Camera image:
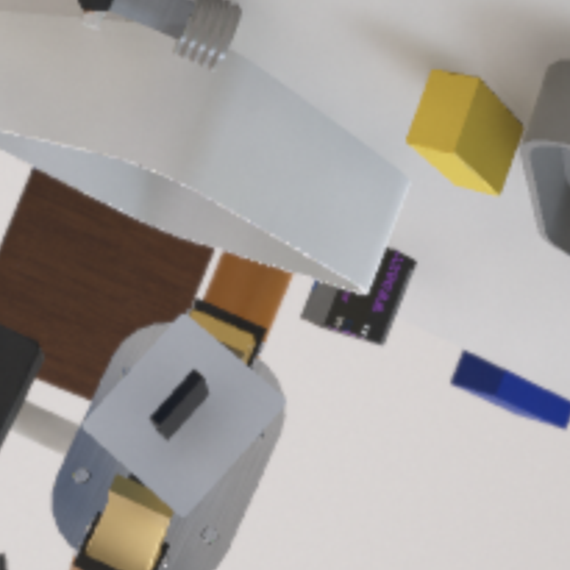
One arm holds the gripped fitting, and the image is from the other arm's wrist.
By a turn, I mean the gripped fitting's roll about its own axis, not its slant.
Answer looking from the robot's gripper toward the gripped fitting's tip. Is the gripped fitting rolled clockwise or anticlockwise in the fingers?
Anticlockwise
